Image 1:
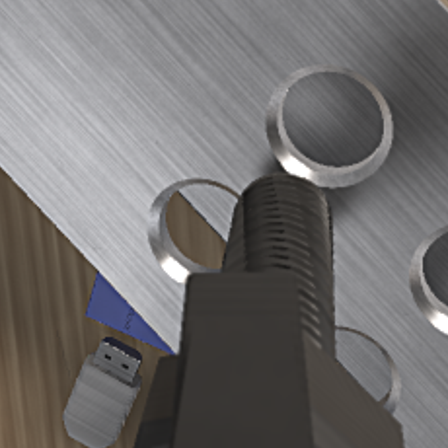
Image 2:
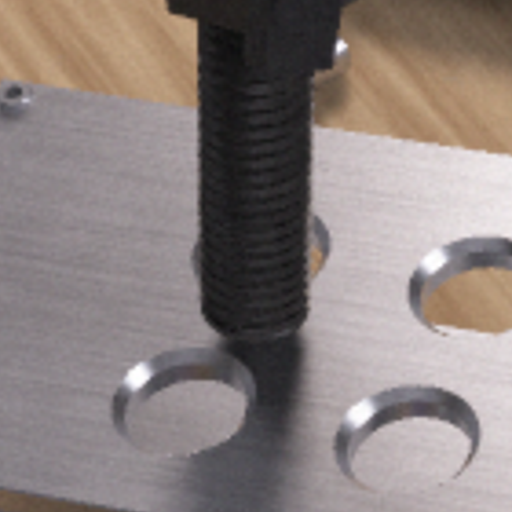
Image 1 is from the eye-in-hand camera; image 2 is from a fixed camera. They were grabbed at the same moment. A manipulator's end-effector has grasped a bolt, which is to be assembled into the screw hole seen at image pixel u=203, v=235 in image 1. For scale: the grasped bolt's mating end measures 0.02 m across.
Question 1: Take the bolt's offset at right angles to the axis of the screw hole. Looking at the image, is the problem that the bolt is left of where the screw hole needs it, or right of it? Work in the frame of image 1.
It's right of it.

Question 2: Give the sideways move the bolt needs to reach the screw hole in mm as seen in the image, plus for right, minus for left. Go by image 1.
-18 mm

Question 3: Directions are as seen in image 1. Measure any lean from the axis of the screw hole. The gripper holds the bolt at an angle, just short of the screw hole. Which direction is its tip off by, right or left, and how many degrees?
Left, 11 degrees

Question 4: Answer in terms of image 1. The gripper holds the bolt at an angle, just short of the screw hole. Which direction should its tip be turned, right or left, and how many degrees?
Right, 11 degrees

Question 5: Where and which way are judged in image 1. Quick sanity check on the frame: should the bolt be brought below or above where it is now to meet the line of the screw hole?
Below

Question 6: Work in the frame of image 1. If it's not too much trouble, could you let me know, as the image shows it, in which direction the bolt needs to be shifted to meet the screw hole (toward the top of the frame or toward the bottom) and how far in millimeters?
Toward the bottom of the frame, 9 mm
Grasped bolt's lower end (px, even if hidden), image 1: [283, 216]
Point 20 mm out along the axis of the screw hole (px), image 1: [171, 277]
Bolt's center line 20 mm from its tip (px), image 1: [278, 261]
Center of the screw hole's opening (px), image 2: [183, 401]
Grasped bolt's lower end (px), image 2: [255, 308]
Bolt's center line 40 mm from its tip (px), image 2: [255, 133]
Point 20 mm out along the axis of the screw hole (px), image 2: [161, 323]
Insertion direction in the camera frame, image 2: [0.07, 0.67, 0.74]
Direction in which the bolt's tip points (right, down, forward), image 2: [-0.10, 0.74, 0.67]
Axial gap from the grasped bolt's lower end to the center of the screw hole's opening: 5 mm
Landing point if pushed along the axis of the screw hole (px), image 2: [260, 328]
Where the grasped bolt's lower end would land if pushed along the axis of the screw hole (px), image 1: [289, 206]

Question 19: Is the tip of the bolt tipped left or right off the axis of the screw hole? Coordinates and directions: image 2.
Left

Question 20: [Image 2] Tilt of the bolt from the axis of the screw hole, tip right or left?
Left

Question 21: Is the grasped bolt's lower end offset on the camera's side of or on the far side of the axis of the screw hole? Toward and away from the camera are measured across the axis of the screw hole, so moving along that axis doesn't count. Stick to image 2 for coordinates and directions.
Far side

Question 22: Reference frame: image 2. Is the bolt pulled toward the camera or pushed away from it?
pushed

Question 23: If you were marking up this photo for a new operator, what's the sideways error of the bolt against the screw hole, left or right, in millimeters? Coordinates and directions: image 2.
Right, 16 mm

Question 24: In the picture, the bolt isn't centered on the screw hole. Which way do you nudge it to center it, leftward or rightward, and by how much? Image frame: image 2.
Leftward, 16 mm
